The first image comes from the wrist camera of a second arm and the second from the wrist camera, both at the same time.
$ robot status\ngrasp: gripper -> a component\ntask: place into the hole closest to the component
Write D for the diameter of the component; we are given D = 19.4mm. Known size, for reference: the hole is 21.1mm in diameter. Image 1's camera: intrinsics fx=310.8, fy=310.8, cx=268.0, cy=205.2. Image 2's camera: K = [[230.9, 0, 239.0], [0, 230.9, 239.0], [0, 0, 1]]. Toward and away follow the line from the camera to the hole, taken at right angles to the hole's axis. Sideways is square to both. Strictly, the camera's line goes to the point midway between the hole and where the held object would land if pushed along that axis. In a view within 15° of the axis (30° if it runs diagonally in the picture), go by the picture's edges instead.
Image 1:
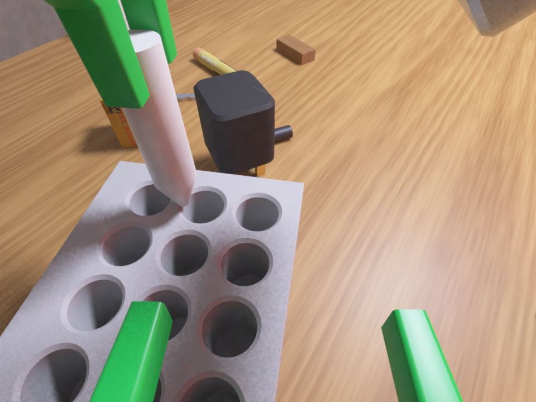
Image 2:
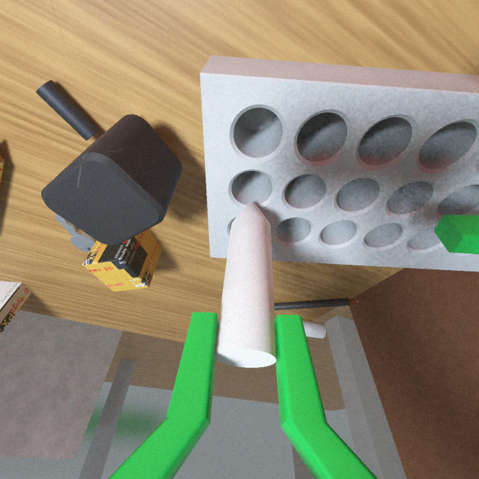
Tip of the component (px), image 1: (183, 202)
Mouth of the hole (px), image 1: (202, 204)
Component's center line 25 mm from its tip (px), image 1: (170, 164)
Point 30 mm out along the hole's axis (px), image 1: (190, 159)
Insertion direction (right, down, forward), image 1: [0.00, 0.63, 0.78]
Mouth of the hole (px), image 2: (251, 191)
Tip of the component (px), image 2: (251, 206)
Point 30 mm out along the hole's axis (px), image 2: (252, 232)
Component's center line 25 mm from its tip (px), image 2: (250, 240)
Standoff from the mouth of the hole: 0.3 mm
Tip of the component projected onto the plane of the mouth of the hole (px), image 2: (251, 205)
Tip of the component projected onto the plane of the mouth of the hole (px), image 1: (184, 203)
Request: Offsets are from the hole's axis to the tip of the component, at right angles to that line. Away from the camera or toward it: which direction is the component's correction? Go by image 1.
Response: Toward the camera.
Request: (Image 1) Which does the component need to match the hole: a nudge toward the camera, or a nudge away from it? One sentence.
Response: It needs a nudge toward the camera.
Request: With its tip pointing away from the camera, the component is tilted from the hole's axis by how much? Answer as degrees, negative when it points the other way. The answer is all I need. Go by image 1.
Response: -3
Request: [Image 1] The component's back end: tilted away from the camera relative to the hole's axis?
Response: Yes
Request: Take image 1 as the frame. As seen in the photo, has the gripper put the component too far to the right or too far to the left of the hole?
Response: It has put it too far to the left.
